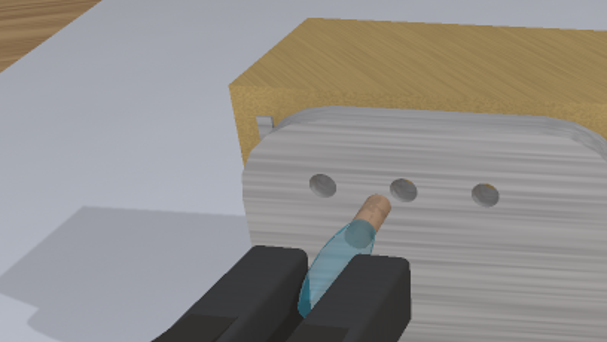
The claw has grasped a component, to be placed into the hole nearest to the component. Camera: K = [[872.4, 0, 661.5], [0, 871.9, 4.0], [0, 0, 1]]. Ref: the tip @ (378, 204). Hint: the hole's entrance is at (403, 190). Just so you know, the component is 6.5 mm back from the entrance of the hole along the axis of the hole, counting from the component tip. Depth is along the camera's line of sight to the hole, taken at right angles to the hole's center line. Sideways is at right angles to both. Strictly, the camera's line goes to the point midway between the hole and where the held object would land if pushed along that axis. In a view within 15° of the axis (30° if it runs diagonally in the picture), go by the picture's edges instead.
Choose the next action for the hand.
Move the component 2 mm right. Then push it straight in.
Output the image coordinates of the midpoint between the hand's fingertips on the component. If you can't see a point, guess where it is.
(332, 283)
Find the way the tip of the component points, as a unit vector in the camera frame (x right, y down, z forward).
[0.08, -0.37, 0.93]
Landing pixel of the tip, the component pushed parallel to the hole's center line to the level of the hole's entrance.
(391, 184)
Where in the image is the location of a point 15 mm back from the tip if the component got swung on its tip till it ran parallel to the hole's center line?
(345, 256)
